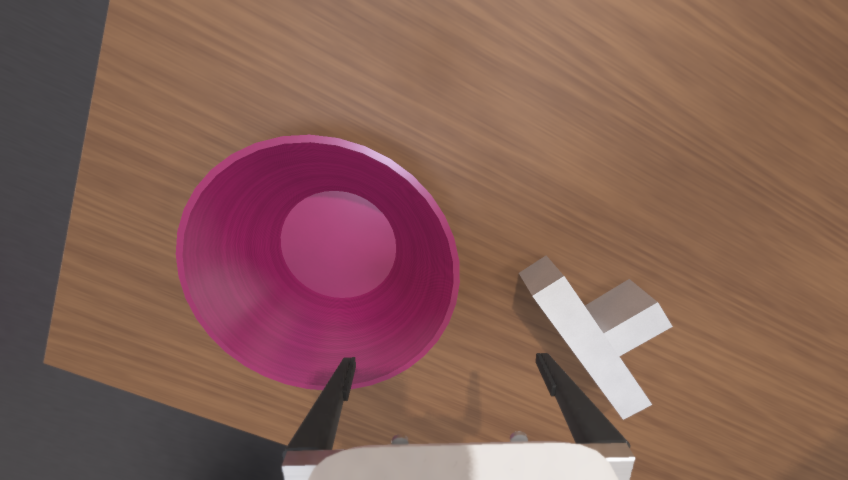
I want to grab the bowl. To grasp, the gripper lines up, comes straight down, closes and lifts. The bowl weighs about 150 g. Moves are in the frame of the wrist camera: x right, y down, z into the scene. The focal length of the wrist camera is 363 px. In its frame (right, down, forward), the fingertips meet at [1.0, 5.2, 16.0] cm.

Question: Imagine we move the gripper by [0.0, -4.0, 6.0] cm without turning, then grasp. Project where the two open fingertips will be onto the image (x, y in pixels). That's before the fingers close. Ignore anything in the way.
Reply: [374, 262] and [505, 259]

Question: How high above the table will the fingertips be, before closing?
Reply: 3.2 cm

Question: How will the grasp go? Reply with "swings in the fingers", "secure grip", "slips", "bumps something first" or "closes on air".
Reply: swings in the fingers

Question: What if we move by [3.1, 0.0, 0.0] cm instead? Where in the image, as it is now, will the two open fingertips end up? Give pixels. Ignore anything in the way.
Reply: [425, 361] and [605, 357]

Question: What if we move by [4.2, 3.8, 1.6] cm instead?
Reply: [448, 428] and [611, 424]

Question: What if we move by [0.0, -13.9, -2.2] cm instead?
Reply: [344, 10] and [553, 7]

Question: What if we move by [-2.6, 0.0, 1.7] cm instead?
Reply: [309, 349] and [471, 346]

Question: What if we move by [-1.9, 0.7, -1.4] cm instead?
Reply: [301, 391] and [499, 386]

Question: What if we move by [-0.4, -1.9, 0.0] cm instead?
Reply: [346, 318] and [525, 314]

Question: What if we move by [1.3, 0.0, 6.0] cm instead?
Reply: [395, 327] and [525, 325]

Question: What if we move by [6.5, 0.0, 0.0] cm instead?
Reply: [503, 361] and [682, 357]
